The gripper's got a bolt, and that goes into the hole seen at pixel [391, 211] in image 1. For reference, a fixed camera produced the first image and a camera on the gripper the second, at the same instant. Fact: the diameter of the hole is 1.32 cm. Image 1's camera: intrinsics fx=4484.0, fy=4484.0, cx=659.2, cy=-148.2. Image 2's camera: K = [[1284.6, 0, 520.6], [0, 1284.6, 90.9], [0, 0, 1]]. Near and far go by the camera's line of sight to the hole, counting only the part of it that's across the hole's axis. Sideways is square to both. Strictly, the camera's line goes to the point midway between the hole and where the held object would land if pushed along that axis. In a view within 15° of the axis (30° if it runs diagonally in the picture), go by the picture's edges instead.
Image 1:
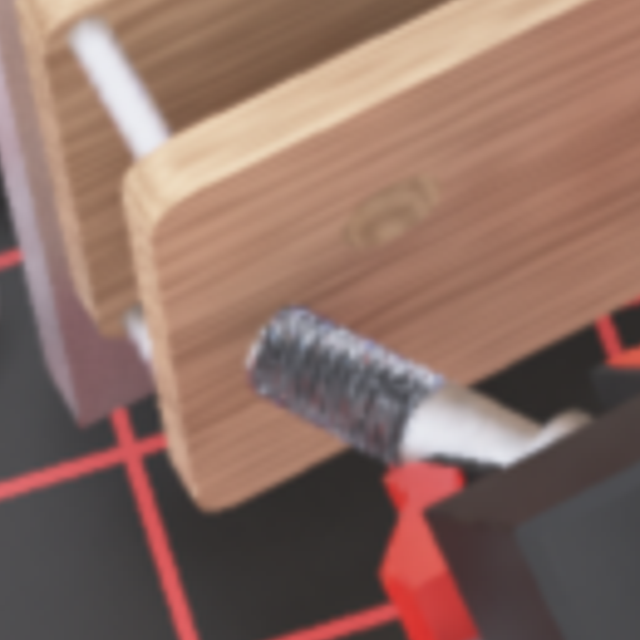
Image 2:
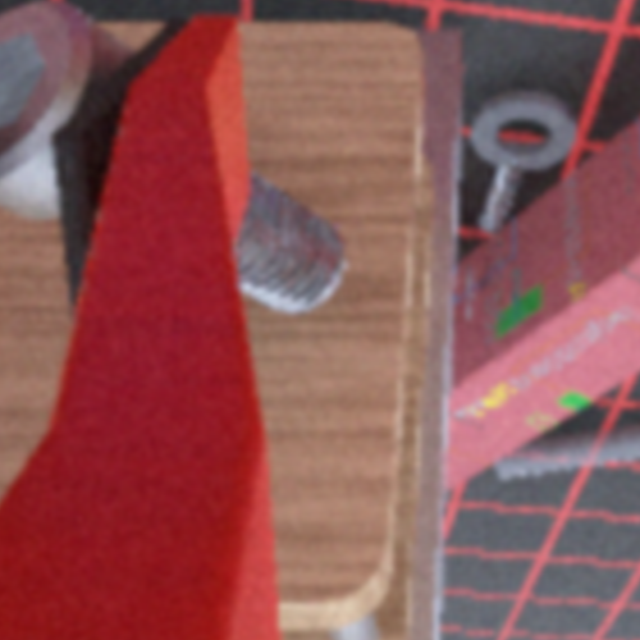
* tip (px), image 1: (275, 348)
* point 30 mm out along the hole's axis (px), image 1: (518, 418)
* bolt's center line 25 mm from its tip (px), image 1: (448, 437)
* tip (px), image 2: (306, 267)
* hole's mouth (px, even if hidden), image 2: (143, 364)
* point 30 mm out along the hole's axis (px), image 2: (76, 203)
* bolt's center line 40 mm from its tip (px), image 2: (60, 120)
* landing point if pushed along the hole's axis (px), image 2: (310, 285)
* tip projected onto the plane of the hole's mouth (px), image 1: (260, 321)
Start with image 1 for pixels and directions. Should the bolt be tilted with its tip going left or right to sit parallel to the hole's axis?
right
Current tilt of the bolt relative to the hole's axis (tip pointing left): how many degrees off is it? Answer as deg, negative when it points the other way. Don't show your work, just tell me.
+28.2
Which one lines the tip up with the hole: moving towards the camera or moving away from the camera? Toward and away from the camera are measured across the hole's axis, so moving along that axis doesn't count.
towards
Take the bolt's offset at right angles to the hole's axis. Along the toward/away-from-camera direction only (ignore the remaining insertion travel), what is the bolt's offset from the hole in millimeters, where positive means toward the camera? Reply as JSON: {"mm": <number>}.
{"mm": -7.2}
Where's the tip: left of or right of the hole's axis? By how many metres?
left, 0.0195 m
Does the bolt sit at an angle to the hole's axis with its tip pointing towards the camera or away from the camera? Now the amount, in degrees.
away, 7.0 degrees
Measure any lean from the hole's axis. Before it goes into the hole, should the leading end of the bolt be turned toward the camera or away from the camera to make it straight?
toward
